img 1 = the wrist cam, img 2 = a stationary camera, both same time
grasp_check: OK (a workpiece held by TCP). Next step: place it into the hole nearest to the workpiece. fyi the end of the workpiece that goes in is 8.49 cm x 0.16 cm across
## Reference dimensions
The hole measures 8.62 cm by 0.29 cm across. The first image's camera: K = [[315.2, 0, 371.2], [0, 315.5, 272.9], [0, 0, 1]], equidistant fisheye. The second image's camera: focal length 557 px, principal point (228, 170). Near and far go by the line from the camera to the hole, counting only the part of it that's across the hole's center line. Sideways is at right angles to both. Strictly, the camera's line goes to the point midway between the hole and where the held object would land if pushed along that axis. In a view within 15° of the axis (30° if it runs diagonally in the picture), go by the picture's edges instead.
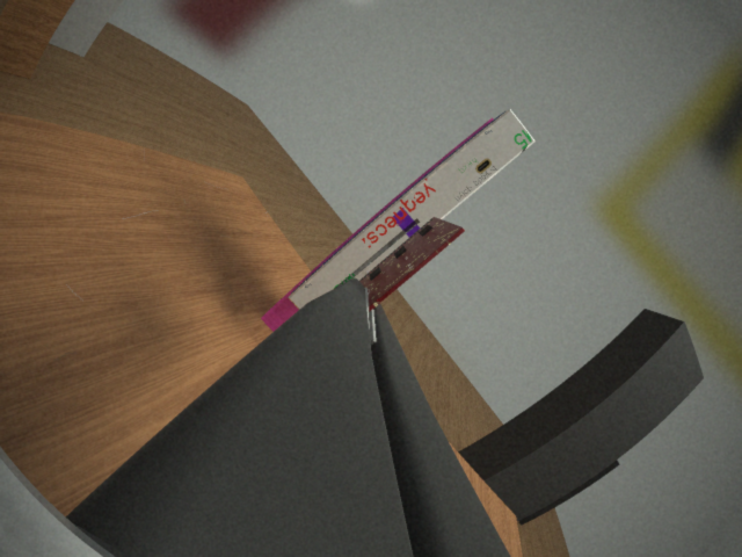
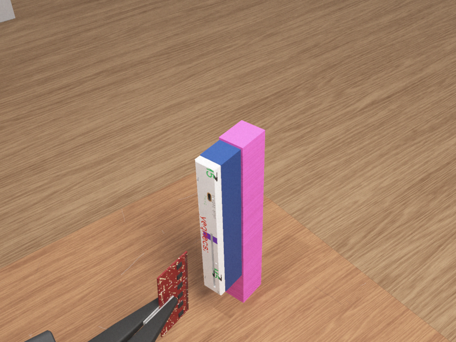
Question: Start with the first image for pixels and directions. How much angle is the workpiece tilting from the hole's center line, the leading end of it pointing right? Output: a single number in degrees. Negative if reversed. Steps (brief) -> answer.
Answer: Leading end at (365, 277)
10 mm back along its center line: (365, 283)
If it were straight, that would be at (363, 283)
The difference has a component of 2.4 px right
At about 2.26 px/mm, that's 2.4 / 2.26 = 1.1 mm
Its rear end leans asin(1.1 / 10) = 6° that way, so its leading end points left
Answer: -6
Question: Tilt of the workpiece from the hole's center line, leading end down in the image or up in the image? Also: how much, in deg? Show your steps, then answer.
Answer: Leading end at (365, 277)
10 mm back along its center line: (365, 283)
If it were straight, that would be at (363, 283)
The difference has a component of 0.0 px down in the image
At about 2.18 px/mm, that's 0.0 / 2.18 = 0.0 mm
Its rear end leans asin(0.0 / 10) = 0° that way
Answer: 0 degrees
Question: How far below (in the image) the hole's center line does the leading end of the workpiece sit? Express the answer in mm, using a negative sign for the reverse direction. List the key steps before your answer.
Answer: Leading end at (365, 277), hole at (363, 266)
Gap along the axis ≈ 40.8 mm
Pushed straight in, it lands at (372, 259)
Its miss has a component of 7.7 px up in the image
Scale that way ≈ 1.63 px/mm
Offset = 7.7 / 1.63 = 4.7 mm
Answer: -4.7
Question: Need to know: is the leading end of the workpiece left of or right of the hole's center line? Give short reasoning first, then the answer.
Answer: Leading end at (365, 277), hole at (363, 266)
Gap along the axis ≈ 40.8 mm
Pushed straight in, it lands at (372, 259)
Its miss has a component of 9.2 px right
Scale that way ≈ 1.67 px/mm
Offset = 9.2 / 1.67 = 5.5 mm
Answer: right
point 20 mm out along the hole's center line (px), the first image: (359, 275)
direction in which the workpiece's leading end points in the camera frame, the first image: [-0.02, -0.25, 0.97]
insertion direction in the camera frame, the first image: [0.08, -0.25, 0.96]
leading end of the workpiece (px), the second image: (187, 281)
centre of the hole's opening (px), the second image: (213, 261)
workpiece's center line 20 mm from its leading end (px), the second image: (175, 293)
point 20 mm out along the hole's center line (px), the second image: (200, 273)
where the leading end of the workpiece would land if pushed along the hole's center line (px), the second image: (212, 257)
